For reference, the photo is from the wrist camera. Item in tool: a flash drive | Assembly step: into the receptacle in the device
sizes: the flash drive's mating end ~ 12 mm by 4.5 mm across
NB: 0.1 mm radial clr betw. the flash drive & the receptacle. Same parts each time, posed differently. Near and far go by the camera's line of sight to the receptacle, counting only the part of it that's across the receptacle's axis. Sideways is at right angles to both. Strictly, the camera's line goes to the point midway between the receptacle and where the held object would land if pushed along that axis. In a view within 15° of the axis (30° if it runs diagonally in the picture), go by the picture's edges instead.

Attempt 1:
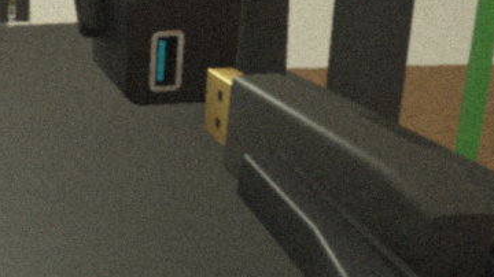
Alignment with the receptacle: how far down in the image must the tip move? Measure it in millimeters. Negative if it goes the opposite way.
0.0
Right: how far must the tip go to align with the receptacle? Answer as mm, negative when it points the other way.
0.0
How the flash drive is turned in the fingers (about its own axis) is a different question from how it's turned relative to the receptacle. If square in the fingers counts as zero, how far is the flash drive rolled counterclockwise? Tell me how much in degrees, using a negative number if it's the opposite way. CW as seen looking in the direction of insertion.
0
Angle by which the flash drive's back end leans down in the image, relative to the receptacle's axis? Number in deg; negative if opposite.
0

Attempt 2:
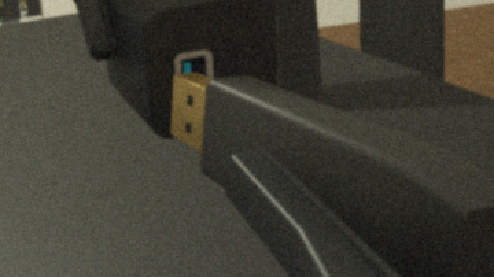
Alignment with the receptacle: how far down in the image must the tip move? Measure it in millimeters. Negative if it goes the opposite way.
-1.1
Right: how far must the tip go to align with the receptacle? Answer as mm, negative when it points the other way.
5.0
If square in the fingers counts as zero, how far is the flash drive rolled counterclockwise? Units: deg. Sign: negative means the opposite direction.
0
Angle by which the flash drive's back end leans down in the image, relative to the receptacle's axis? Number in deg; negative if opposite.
-2

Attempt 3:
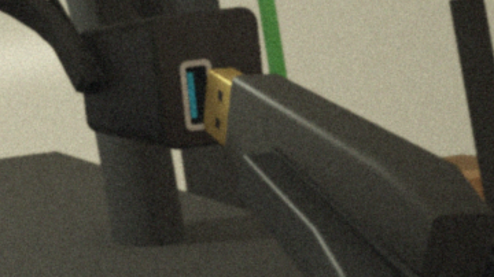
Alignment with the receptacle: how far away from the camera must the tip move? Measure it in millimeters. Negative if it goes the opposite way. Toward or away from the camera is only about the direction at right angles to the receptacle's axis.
4.0
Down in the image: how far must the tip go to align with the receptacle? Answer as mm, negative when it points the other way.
-0.5
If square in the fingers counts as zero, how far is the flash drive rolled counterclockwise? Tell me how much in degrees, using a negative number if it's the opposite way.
0
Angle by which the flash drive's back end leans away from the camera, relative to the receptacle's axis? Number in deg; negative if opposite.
-12

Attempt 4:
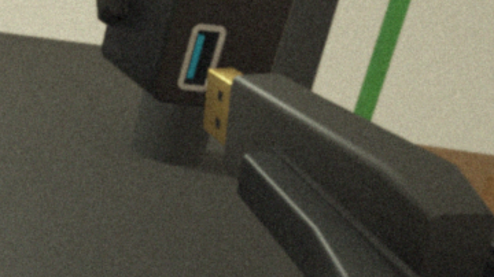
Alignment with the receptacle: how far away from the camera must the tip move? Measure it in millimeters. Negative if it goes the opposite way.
2.1
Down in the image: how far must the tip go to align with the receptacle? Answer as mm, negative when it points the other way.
-5.1
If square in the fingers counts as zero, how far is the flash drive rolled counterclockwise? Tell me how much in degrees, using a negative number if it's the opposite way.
0
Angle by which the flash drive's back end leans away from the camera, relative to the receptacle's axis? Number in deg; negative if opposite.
-4

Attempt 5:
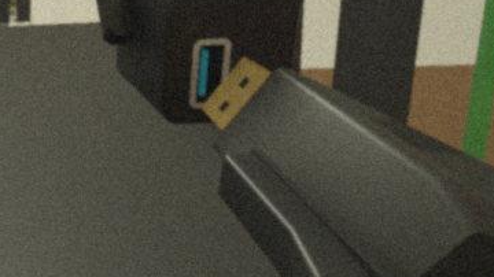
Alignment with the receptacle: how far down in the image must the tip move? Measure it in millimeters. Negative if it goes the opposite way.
0.0
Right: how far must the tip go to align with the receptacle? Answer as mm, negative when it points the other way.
0.0
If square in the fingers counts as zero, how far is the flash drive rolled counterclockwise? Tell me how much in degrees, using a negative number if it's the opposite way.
-31
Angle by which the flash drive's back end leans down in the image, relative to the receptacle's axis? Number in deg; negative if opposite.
5

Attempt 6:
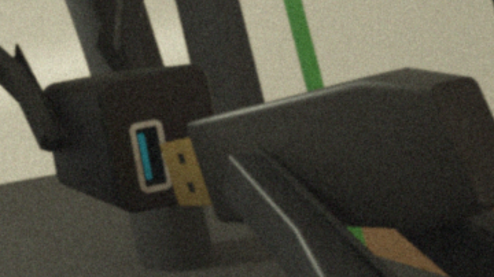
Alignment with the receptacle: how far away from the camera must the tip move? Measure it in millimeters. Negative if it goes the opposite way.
-0.9
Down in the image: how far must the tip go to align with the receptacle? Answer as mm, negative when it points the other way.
-2.0
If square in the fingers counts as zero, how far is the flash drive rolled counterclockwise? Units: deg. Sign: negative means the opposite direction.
11

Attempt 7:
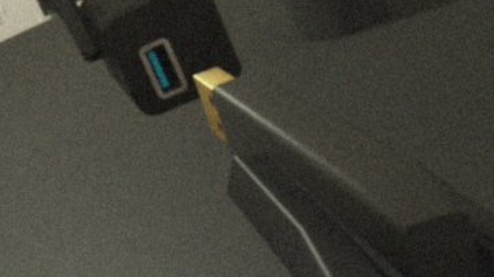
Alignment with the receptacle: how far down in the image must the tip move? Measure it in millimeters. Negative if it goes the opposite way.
2.5
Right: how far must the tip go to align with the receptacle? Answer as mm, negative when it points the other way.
0.4
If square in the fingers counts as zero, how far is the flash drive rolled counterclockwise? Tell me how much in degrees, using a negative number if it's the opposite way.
20
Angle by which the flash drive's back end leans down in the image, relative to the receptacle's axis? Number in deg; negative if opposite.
1

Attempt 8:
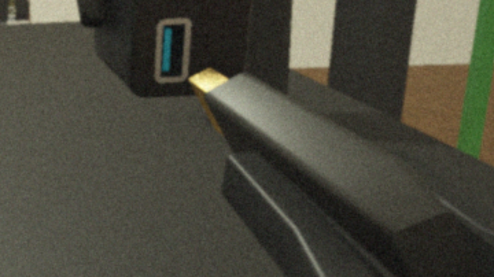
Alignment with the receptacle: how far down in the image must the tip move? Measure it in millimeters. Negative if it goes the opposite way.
-4.1
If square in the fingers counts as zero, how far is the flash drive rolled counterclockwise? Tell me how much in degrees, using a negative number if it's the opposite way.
28
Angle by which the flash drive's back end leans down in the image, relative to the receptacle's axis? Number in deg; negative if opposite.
0
